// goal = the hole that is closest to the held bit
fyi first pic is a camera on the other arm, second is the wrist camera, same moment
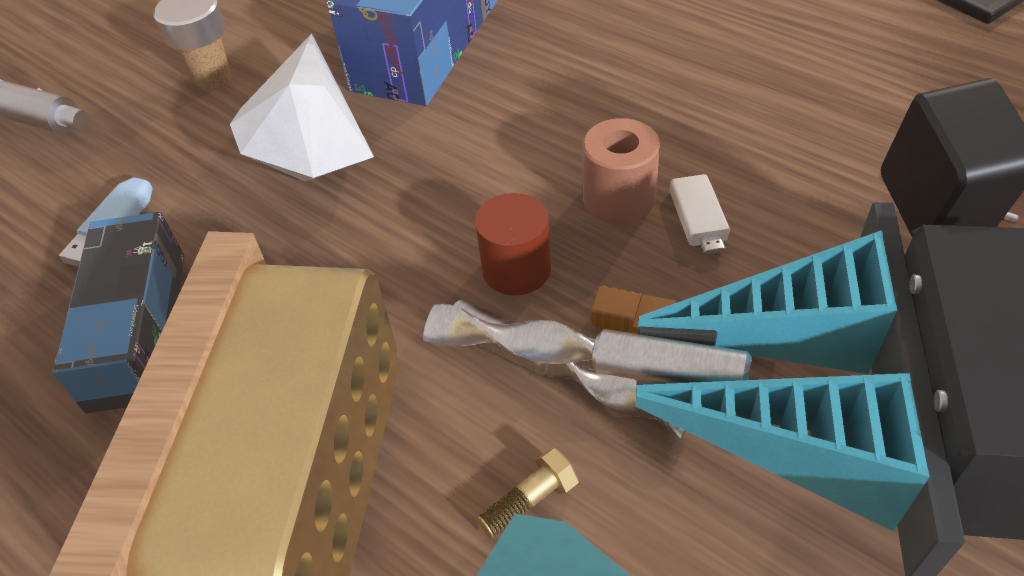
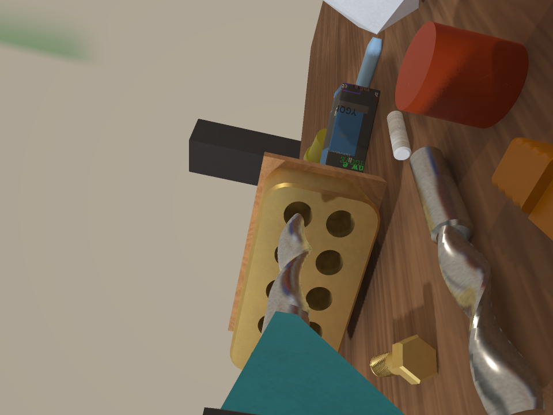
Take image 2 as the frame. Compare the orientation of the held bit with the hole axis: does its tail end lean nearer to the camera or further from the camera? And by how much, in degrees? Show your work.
If it were straight, the held bit would be seen about 21° from end-on
It's seen about 30° from end-on
Its tail end leans 30 - 21 = 9° further from the camera, so its leading end points nearer to the camera
Answer: further, 9°
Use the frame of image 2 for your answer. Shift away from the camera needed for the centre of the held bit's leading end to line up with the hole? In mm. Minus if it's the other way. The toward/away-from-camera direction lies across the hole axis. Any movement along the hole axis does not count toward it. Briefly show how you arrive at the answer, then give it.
Image 2: leading end at (297, 226), hole at (298, 215)
Image 1: leading end at (430, 322), hole at (372, 324)
Let g be the gap along the axis, d the offset away from image 2's camera, and s the offset to the right in image 2
s ≈ -1.1 mm
In image 2 it looks 4.3 mm out along the axis: 0.32 g + 0.95 d + 0.01 s = 4.3
In image 1 it looks 16.1 mm out along the axis: 0.96 g - 0.07 d + 0.27 s = 16.1
Solving: g = 17.0 mm, d = -1.2 mm
Answer: 1.2
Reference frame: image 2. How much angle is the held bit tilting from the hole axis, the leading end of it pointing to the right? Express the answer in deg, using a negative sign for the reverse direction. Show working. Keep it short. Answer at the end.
Leading end at (297, 226)
30 mm back along its center line: (291, 274)
If it were straight, that would be at (302, 260)
The difference has a component of 12.8 px to the left
At about 3.22 px/mm, that's 12.8 / 3.22 = 4.0 mm
Its tail end leans asin(4.0 / 30) = 8° that way, so its leading end points to the right
Answer: 8
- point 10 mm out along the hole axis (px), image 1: (406, 326)
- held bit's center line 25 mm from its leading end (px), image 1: (512, 336)
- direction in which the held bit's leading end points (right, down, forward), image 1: [-0.95, -0.14, 0.29]
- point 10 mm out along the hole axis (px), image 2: (299, 223)
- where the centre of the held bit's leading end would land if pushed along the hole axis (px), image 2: (295, 213)
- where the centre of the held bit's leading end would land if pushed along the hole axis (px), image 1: (372, 319)
